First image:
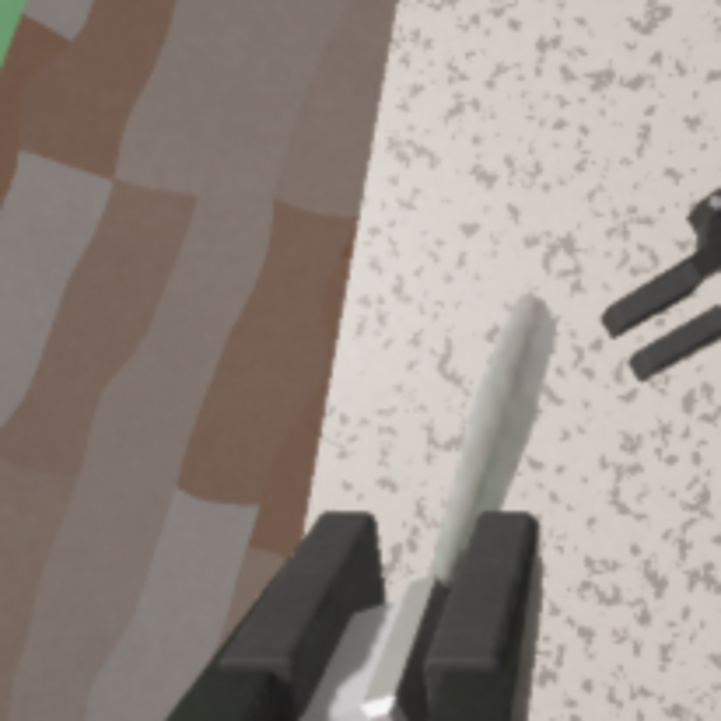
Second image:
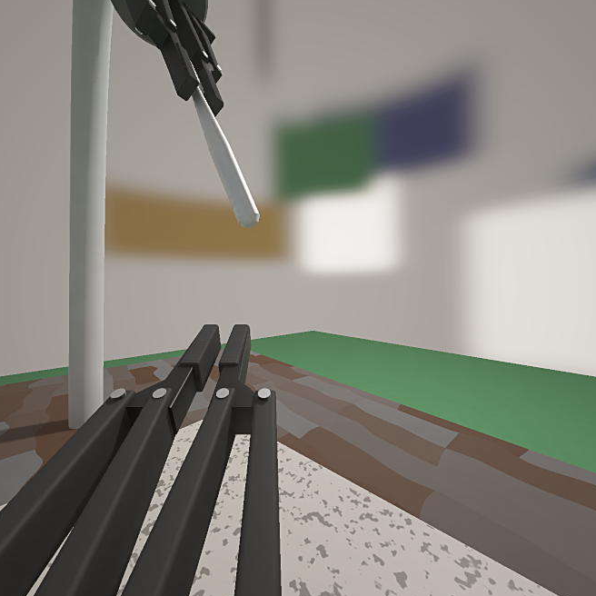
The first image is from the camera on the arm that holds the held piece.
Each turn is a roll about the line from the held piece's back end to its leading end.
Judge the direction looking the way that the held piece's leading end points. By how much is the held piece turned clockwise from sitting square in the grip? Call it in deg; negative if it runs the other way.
-19
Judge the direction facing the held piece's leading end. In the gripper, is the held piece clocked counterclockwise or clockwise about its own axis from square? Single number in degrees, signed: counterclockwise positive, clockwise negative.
-19
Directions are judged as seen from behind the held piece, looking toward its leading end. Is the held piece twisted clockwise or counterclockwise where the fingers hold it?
counterclockwise
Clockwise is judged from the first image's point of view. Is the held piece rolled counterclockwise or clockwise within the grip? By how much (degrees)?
19 deg counterclockwise
